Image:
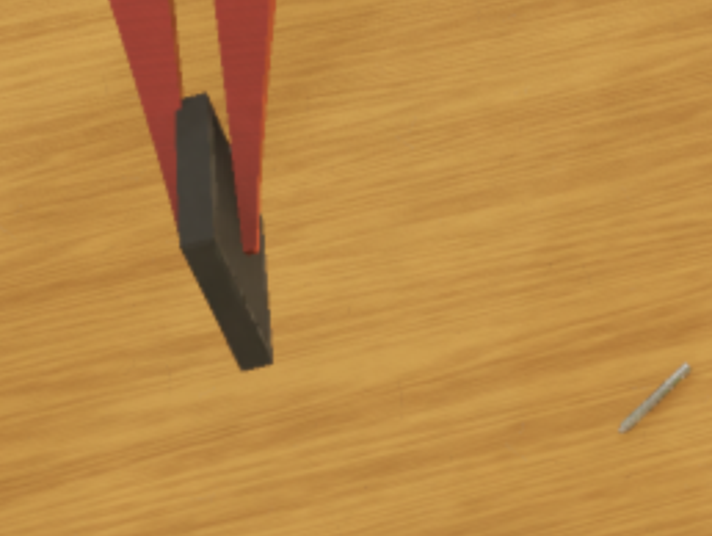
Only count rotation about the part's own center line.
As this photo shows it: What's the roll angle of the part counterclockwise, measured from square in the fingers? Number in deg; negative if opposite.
10.1
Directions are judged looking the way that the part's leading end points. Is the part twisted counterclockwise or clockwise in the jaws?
Clockwise
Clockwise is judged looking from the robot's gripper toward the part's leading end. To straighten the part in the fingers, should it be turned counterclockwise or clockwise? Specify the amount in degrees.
Counterclockwise, 10.1°
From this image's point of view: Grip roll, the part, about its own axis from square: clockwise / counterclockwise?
Counterclockwise
